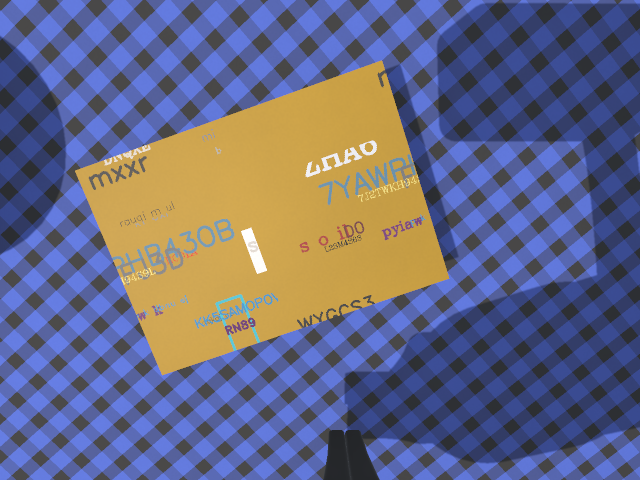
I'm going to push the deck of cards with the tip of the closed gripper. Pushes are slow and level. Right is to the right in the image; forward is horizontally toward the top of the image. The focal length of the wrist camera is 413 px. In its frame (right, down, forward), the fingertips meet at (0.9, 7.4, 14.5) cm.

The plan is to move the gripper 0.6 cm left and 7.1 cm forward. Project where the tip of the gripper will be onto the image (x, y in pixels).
(329, 249)

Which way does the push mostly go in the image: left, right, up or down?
up

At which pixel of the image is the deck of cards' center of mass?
(269, 222)

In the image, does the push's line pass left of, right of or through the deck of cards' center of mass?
Right of it

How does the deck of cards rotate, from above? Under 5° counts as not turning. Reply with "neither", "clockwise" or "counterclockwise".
counterclockwise
